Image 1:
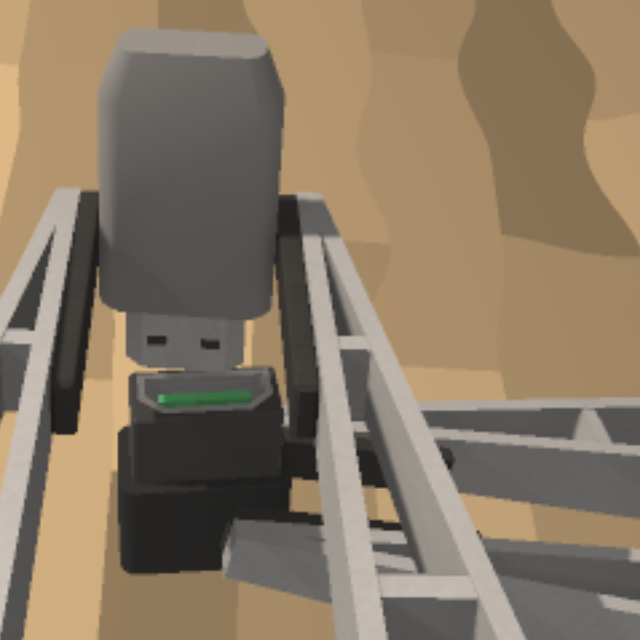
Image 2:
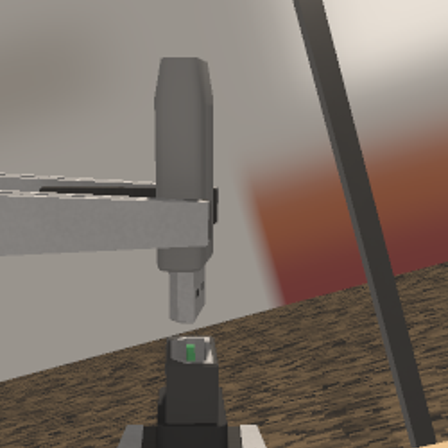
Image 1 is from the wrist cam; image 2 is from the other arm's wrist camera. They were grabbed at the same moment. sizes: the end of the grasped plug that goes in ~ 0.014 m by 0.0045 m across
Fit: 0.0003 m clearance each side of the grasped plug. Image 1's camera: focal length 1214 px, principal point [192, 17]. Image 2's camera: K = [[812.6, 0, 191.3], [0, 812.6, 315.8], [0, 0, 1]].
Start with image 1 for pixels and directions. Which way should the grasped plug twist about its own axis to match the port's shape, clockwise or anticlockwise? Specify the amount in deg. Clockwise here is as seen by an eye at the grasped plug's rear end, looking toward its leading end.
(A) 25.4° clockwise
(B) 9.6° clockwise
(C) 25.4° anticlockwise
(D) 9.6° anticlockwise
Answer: D
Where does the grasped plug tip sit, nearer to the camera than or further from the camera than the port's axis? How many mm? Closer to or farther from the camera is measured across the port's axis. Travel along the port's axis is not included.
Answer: Nearer, 0.9 mm
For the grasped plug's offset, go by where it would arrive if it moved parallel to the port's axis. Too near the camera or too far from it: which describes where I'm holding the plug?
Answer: Too near the camera.
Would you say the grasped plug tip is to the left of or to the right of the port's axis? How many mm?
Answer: Left, 2.6 mm
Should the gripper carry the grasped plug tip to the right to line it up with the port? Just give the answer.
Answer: Yes
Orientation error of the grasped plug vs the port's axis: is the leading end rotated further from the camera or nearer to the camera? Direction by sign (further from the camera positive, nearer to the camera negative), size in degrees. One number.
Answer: 0.2
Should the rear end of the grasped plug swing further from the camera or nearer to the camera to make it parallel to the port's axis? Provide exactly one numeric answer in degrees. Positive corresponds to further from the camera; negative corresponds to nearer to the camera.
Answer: 0.2
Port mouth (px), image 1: [205, 391]
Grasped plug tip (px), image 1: [184, 358]
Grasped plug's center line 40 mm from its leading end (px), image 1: [192, 58]
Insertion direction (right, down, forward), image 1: [-0.02, 0.91, 0.42]
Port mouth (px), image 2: [190, 349]
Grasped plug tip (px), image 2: [187, 313]
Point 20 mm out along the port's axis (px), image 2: [190, 233]
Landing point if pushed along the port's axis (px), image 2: [187, 345]
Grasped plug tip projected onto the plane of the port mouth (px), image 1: [183, 395]
